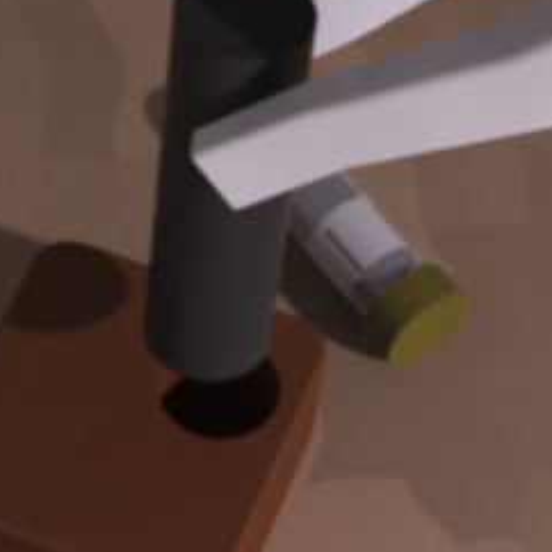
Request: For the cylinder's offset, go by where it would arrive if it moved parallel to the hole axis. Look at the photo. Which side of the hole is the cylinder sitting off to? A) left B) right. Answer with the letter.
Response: A
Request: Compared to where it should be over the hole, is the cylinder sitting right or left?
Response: left
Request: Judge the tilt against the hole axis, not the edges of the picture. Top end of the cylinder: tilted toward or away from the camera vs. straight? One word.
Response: away
